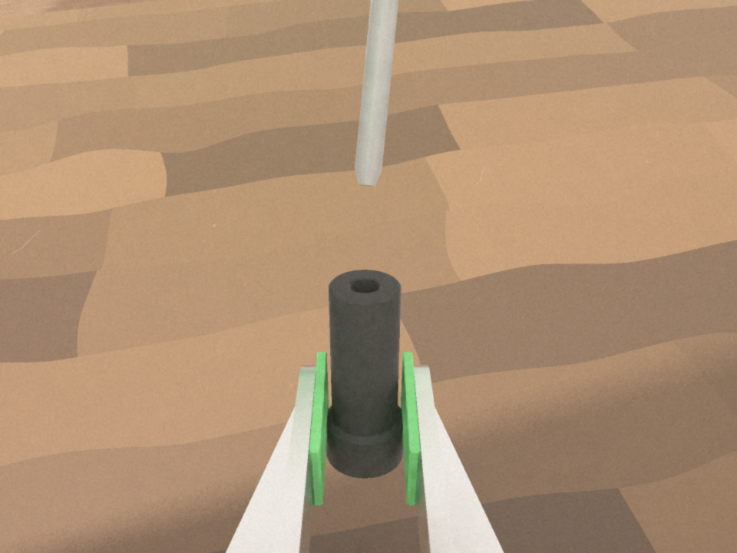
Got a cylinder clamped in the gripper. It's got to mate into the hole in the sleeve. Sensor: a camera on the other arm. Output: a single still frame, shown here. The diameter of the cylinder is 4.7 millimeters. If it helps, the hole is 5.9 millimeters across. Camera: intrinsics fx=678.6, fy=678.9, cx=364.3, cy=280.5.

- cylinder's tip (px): x=366, y=185
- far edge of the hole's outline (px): x=364, y=277
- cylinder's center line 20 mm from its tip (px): x=377, y=69
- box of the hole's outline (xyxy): [349, 277, 380, 292]
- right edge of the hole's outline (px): x=380, y=285
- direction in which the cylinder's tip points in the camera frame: [-0.10, 0.99, 0.05]
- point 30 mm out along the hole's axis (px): x=364, y=128
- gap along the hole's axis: 0.020 m
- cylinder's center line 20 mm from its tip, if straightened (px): x=366, y=67
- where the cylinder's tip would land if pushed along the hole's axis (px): x=366, y=288
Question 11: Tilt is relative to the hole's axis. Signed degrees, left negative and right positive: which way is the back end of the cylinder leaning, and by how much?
+6°
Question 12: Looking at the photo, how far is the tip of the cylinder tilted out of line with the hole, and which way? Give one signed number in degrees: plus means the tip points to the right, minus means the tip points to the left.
-6°
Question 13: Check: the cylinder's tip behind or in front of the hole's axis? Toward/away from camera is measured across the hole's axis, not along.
in front
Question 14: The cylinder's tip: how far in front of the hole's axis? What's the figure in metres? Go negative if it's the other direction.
0.001
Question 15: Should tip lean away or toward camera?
away
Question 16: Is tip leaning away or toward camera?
toward
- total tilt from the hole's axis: 25°
